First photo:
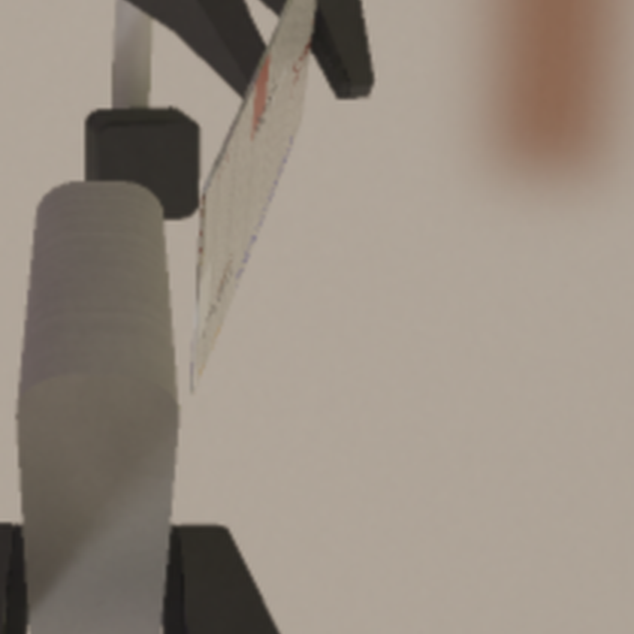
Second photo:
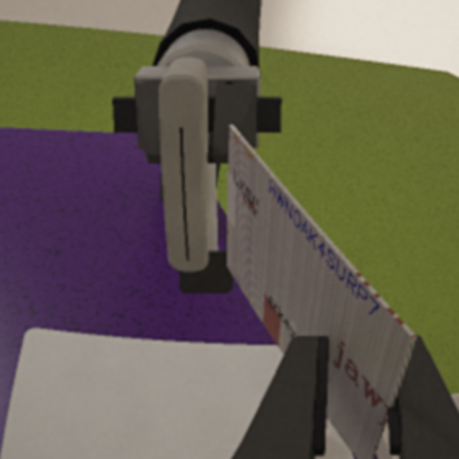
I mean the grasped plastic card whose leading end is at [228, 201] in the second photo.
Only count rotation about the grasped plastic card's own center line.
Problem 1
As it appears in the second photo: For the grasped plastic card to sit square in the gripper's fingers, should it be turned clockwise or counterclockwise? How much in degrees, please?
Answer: 10 degrees counterclockwise

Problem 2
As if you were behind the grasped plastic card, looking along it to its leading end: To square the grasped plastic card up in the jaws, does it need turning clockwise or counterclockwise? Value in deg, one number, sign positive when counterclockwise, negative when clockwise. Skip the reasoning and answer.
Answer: 10

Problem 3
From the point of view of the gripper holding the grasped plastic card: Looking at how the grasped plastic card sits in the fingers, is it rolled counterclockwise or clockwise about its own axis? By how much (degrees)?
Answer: 10 degrees clockwise

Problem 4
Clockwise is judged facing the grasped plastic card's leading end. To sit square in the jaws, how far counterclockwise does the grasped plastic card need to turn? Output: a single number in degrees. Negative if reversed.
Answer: -10
